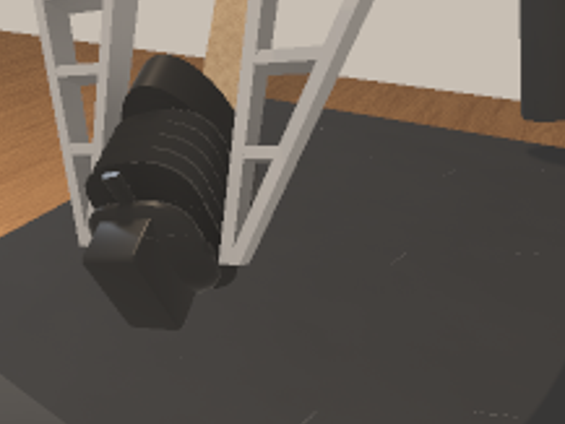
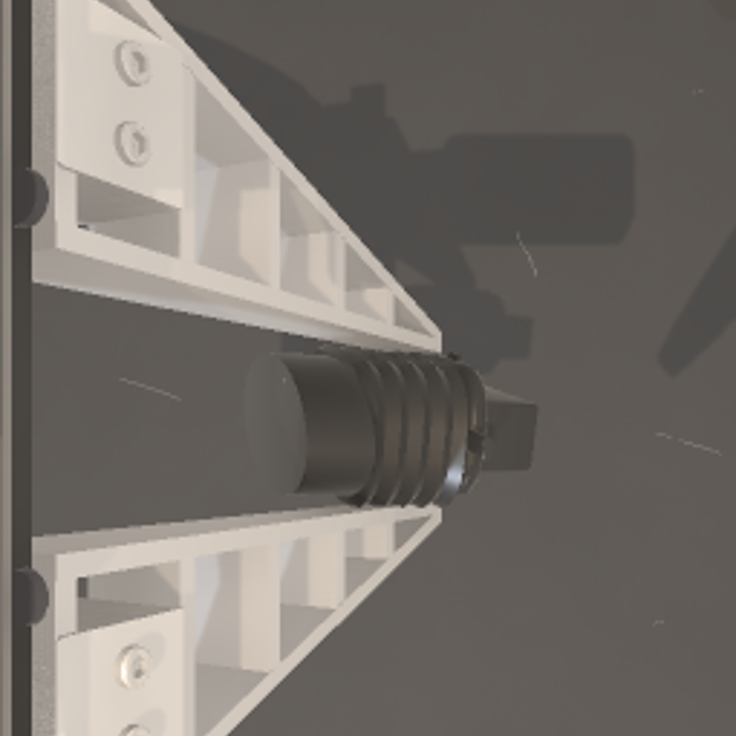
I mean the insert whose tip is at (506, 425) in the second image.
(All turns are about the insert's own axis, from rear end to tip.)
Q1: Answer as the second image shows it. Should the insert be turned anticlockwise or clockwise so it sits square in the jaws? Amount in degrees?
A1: Anticlockwise, 13.0°

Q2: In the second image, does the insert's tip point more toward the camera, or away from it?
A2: Away
